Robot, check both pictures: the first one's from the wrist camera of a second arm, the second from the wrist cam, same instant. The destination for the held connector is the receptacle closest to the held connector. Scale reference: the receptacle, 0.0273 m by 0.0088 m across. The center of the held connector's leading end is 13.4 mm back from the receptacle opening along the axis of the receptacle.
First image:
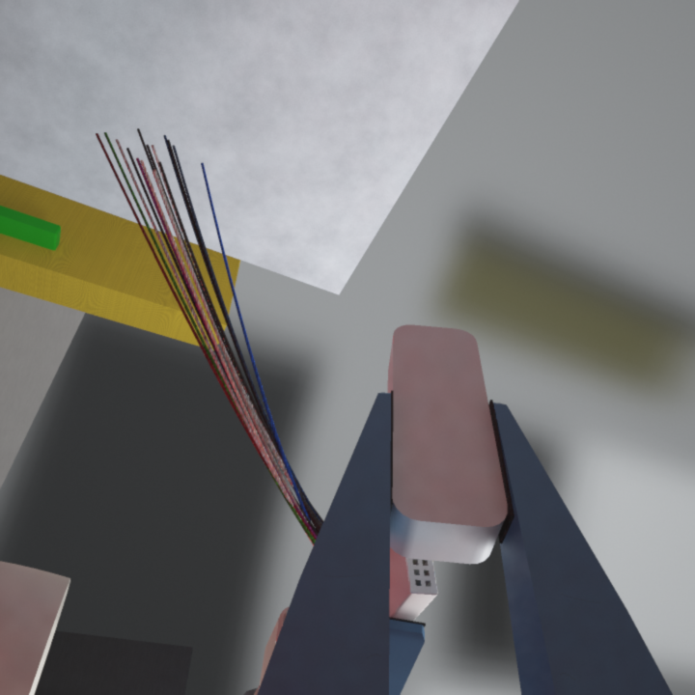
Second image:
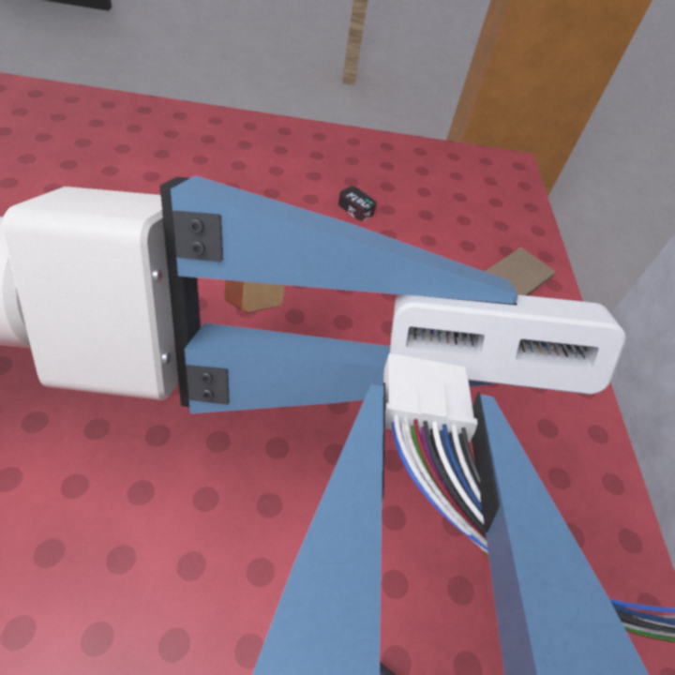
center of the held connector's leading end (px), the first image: [418, 547]
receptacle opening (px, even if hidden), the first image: [439, 503]
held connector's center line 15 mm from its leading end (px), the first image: [402, 569]
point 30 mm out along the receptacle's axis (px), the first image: [424, 557]
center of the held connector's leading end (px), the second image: [424, 368]
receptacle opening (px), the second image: [444, 340]
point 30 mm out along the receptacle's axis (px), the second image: [449, 385]
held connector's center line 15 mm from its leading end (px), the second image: [426, 400]
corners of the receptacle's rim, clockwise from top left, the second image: [408, 325], [485, 334], [480, 355], [405, 347]
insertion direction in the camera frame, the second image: [0.13, -0.46, 0.88]
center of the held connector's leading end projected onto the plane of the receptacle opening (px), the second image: [424, 350]
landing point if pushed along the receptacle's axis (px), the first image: [424, 522]

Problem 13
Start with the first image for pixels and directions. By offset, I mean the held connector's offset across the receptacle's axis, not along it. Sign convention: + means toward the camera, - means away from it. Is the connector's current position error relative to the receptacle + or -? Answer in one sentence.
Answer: The error is +.

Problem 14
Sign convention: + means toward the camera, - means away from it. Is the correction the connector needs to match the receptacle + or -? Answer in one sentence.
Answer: The correction is -.

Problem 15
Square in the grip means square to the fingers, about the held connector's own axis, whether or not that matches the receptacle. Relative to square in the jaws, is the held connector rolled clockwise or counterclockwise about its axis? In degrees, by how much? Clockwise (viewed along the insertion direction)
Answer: 6° clockwise

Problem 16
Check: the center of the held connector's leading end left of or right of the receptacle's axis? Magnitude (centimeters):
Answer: 0.27 cm left

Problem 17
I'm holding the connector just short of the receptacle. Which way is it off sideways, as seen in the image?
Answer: Left.

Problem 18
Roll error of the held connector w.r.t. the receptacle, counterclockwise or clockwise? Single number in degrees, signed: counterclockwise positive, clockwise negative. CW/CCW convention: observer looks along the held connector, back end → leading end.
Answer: -7

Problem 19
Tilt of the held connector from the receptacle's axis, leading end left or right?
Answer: right

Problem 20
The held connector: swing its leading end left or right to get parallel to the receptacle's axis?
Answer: left

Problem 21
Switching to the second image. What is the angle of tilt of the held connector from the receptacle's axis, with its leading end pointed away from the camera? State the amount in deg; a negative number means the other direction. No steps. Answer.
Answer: -12

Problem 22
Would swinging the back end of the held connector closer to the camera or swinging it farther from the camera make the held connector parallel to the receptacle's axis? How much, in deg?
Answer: 12° closer
